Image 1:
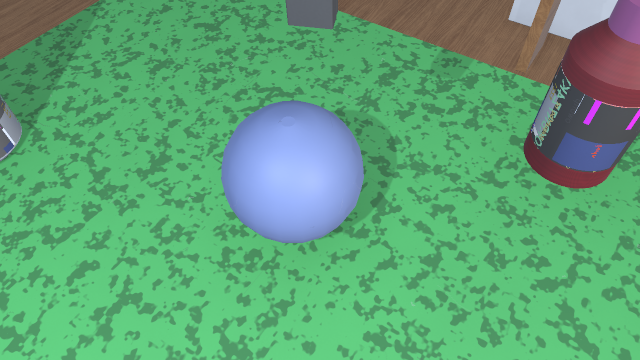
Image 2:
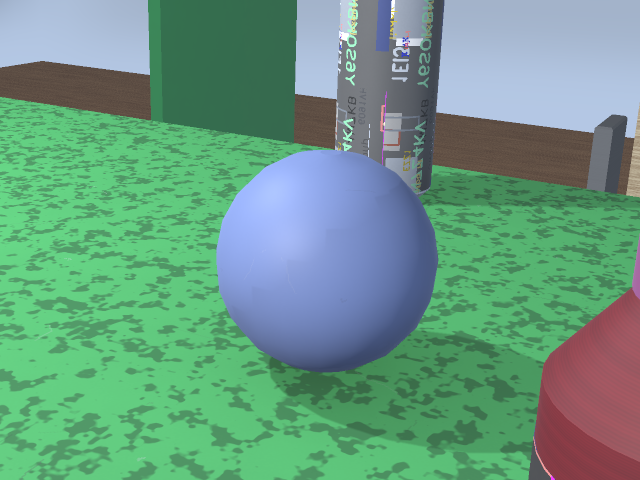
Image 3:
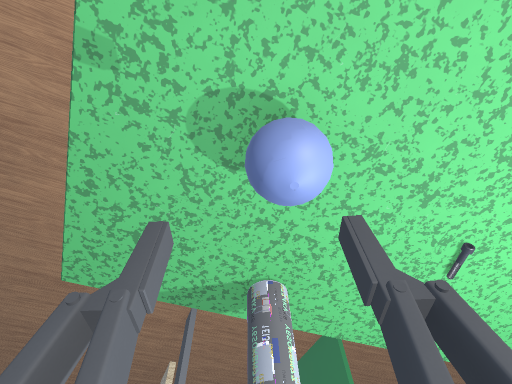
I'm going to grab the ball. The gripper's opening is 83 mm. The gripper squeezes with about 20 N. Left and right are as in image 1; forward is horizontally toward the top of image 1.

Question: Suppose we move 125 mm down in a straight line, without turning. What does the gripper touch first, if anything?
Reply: The ball
